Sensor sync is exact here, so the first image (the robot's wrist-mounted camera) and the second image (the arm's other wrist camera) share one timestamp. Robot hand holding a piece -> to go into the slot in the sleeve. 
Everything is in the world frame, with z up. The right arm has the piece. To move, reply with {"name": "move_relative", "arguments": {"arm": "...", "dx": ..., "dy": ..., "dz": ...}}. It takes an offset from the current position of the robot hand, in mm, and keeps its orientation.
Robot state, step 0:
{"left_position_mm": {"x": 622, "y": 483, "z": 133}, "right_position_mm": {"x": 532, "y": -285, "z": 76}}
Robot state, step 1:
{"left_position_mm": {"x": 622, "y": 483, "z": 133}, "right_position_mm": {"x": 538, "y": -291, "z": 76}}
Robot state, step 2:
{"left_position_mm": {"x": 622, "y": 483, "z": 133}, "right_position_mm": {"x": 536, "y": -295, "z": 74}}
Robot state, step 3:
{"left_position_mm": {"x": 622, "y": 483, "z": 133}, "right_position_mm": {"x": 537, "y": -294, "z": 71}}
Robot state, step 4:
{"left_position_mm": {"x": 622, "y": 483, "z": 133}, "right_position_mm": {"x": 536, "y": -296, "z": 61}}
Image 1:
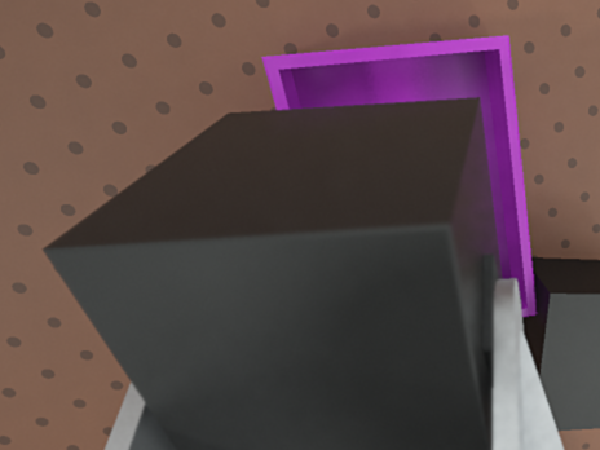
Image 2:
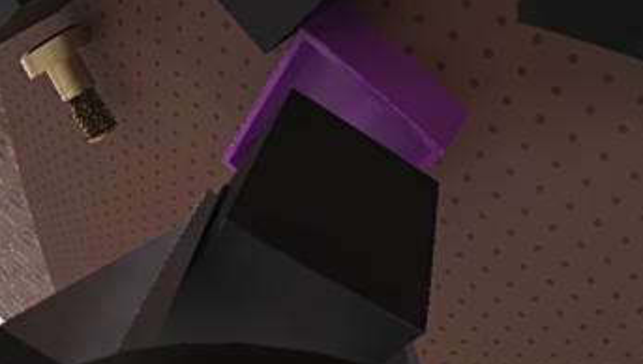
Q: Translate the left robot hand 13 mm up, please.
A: {"name": "move_relative", "arguments": {"arm": "left", "dx": 0, "dy": 0, "dz": 13}}
